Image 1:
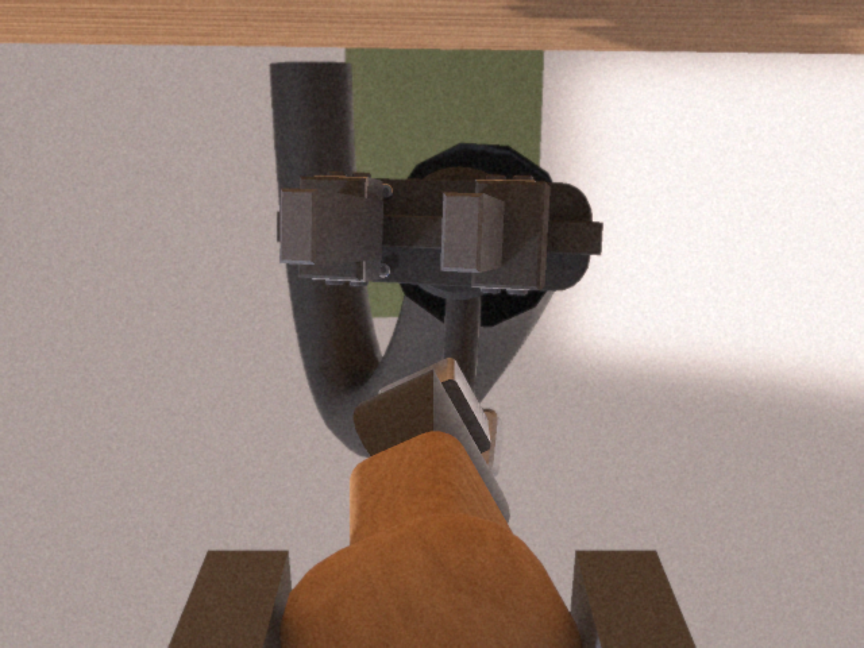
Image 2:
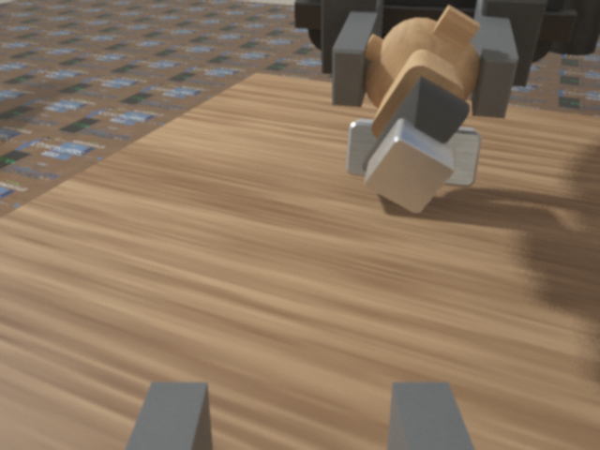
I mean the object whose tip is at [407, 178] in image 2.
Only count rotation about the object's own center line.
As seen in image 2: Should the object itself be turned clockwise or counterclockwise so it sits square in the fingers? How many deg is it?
Counterclockwise, 27°
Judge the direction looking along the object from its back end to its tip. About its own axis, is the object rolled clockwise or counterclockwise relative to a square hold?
Counterclockwise
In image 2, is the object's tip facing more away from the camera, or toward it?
Toward
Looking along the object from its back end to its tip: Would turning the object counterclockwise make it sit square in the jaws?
No
